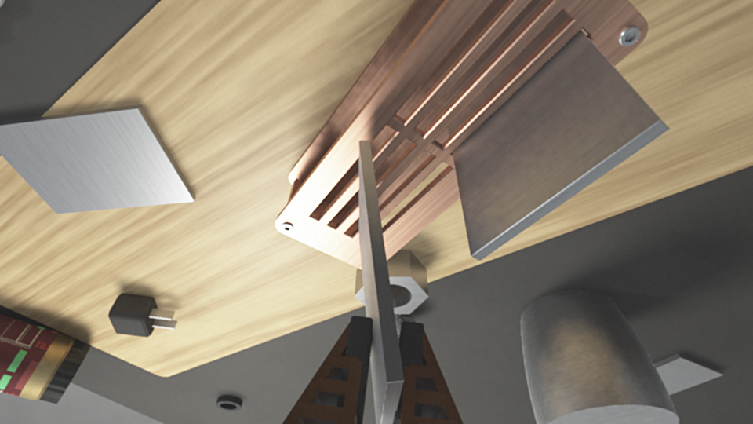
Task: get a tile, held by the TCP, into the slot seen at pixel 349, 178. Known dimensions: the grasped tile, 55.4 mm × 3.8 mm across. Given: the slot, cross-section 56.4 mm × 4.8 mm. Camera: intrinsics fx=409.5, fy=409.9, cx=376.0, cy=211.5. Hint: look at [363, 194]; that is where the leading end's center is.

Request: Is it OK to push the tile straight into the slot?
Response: Not yet. Tilt the tile's rear end 8 degrees left and 5 degrees toward the camera, pivoting on its leading end. Roll it 34 degrees clockwise, as seen from its rear end. Move the tile 6.3 mm left and 4.3 mm toward the camera. Then guide it straight in.
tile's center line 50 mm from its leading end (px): [376, 309]
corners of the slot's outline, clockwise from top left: [386, 125], [397, 132], [318, 221], [309, 216]
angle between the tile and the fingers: 12 degrees
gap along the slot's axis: 3.9 mm
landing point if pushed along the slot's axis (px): [363, 188]
